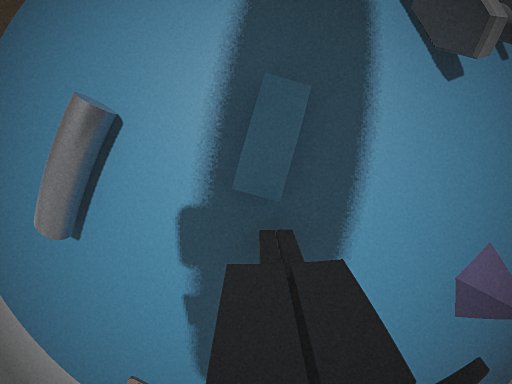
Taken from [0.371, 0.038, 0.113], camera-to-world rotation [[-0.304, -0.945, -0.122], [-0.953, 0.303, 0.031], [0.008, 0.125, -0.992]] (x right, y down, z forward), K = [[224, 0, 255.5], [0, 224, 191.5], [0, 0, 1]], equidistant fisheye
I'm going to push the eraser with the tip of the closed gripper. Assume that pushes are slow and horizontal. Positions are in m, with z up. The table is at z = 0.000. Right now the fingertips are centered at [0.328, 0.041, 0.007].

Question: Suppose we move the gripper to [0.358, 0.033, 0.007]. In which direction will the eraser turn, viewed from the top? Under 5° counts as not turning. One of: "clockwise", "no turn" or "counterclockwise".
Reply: no turn
